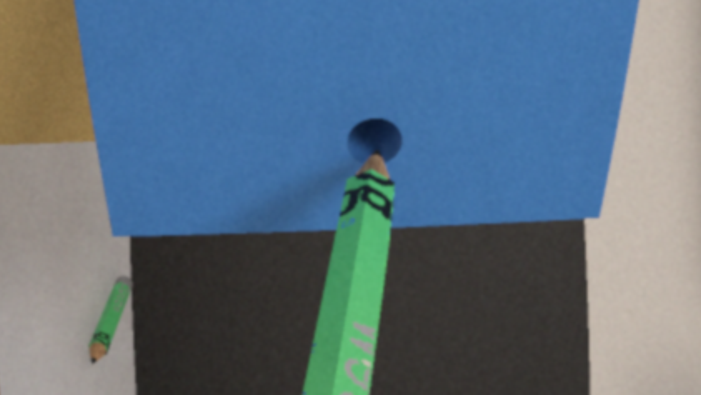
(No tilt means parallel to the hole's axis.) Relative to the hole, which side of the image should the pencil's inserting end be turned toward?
Left

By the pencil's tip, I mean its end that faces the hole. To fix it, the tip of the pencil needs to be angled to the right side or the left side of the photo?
It needs to be angled to the left side.

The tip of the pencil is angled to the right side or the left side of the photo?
It is angled to the right side.

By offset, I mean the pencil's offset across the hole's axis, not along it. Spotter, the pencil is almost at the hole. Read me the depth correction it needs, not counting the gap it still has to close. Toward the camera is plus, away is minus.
+2 mm

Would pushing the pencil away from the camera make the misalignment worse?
Yes
